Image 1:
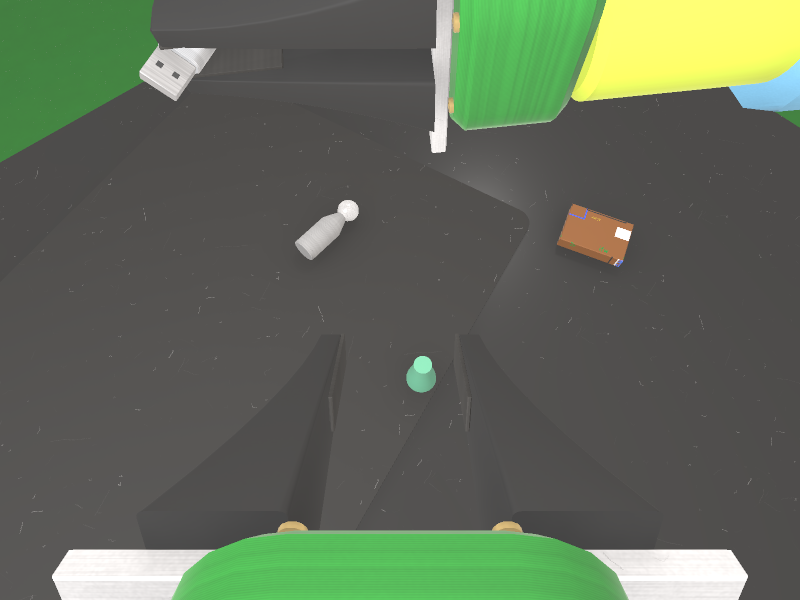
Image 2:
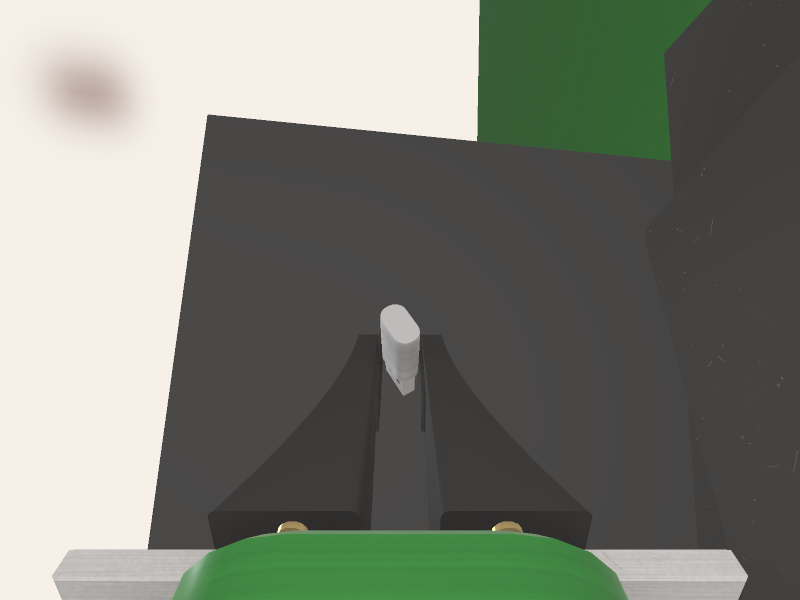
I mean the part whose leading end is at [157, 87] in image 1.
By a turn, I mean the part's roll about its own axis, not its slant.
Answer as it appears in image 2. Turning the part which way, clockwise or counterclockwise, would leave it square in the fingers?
Clockwise
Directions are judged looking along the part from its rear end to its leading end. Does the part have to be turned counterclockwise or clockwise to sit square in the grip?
Clockwise
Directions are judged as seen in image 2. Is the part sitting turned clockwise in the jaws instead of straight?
No
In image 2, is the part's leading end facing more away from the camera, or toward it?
Away
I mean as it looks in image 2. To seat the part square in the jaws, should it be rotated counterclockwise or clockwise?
Clockwise
